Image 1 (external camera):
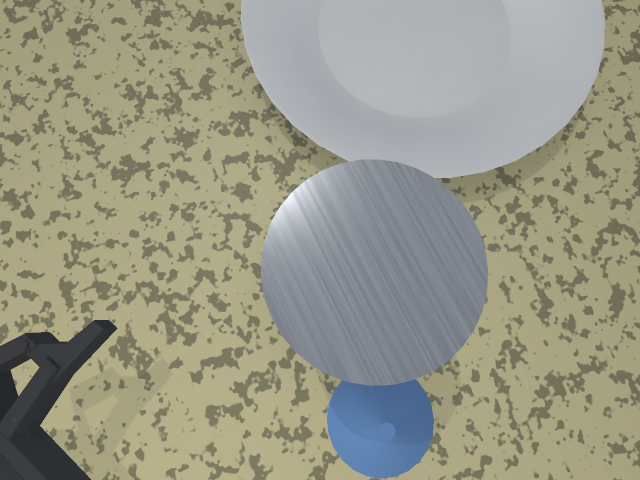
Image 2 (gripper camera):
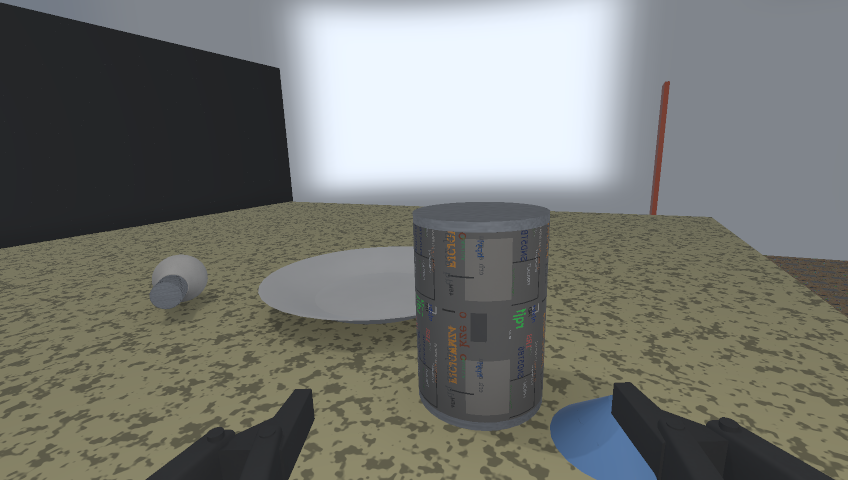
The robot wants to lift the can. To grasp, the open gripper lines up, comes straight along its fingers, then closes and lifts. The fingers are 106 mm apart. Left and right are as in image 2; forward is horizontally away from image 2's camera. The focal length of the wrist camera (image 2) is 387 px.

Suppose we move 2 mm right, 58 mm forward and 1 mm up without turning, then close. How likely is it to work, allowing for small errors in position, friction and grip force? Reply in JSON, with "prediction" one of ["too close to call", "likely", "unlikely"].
{"prediction": "unlikely"}

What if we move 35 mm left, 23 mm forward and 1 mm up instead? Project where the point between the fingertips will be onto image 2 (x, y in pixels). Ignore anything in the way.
[372, 365]

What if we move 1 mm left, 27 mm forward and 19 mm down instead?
[454, 401]

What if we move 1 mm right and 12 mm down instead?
[465, 430]

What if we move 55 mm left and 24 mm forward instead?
[324, 368]

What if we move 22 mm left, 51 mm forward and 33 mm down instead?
[408, 397]

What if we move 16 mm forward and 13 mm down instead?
[458, 406]

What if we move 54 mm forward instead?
[451, 333]
